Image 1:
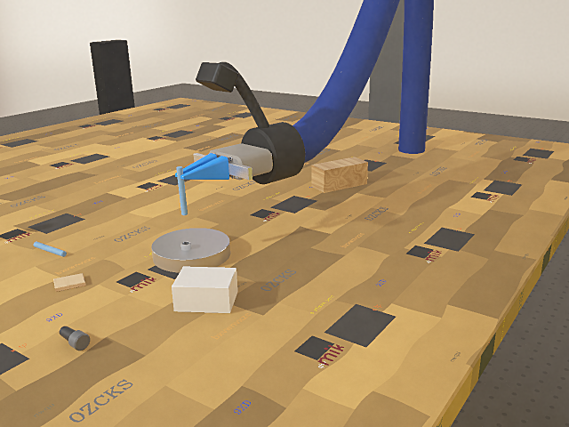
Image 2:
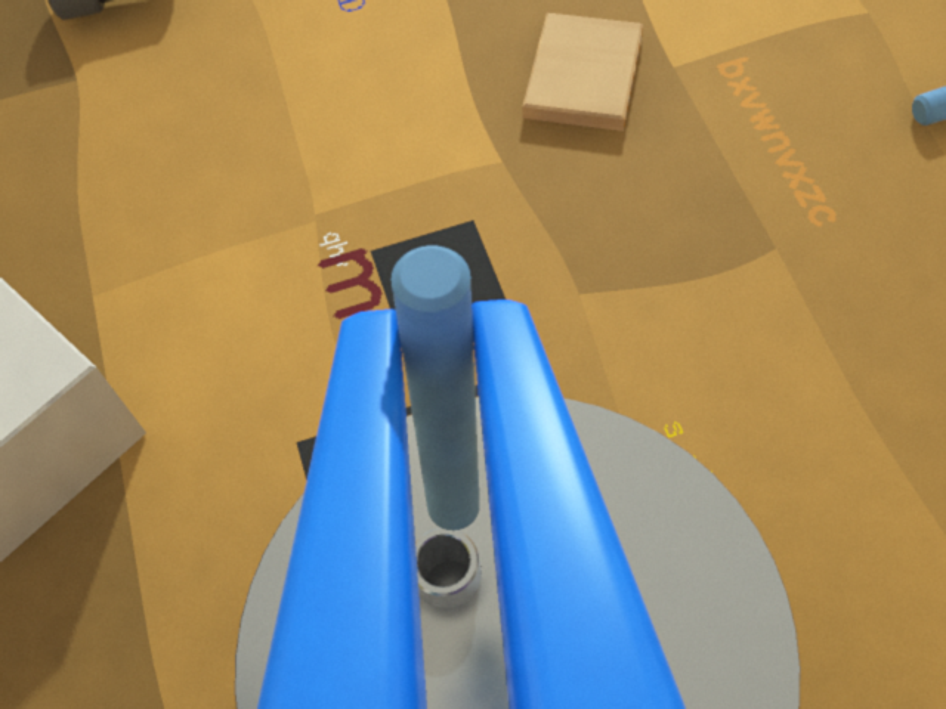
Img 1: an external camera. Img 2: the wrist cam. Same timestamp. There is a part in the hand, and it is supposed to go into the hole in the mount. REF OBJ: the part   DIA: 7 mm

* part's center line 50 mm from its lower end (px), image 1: (180, 172)
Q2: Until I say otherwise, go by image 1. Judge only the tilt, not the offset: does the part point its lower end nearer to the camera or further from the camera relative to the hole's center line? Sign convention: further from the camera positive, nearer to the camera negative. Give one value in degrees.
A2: -2
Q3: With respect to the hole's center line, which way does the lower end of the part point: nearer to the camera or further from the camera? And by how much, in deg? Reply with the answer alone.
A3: nearer, 2°
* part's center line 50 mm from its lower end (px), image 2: (434, 309)
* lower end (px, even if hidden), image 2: (453, 507)
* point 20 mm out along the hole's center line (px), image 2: (431, 516)
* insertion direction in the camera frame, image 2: [0.05, 0.49, 0.87]
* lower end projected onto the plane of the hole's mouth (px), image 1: (187, 241)
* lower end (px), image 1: (184, 214)
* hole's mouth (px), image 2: (443, 560)
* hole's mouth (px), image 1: (185, 243)
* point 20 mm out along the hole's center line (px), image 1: (184, 227)
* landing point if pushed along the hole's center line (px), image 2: (469, 582)
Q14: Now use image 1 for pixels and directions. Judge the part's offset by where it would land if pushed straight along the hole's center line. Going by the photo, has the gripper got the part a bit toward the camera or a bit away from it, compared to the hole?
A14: A bit away from the camera, 5 mm.
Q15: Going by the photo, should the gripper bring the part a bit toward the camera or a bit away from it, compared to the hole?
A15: A bit toward the camera, 5 mm.
